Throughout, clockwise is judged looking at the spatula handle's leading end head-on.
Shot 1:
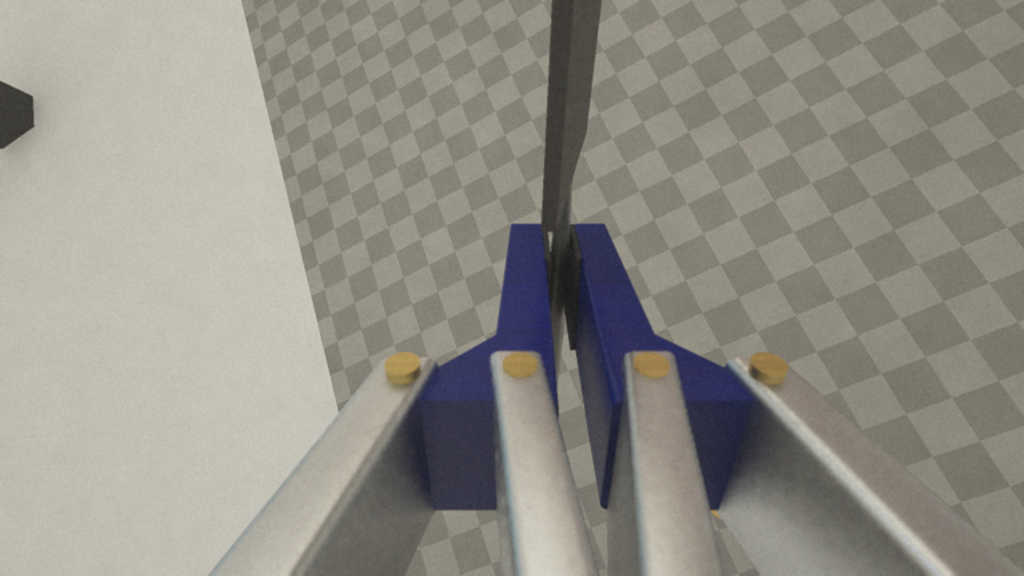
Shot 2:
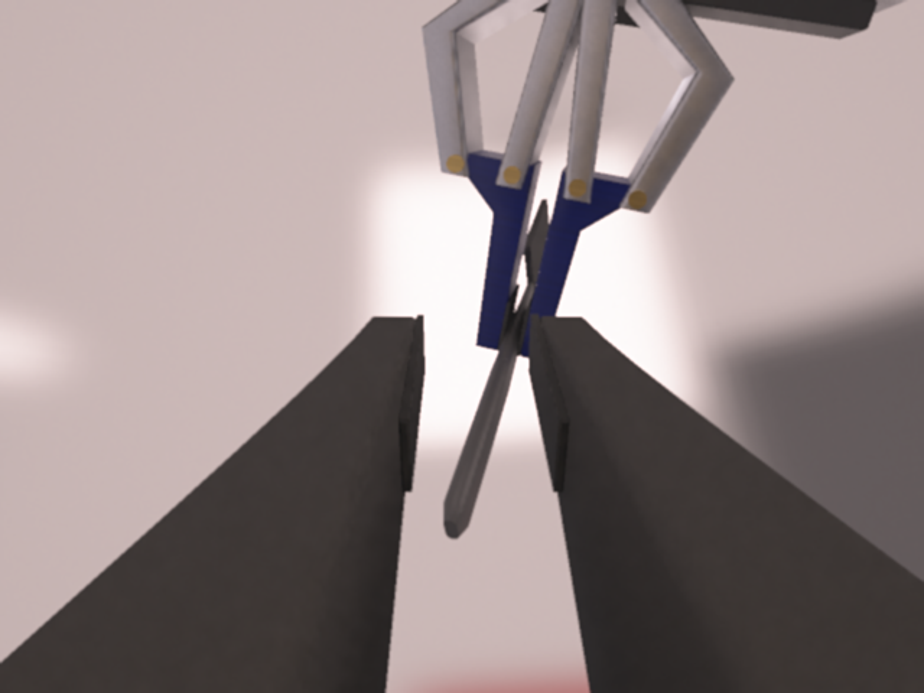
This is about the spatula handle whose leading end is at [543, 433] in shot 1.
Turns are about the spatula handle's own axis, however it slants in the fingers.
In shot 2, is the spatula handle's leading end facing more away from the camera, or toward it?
toward

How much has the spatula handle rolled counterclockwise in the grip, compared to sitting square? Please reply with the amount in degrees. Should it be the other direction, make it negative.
14.5
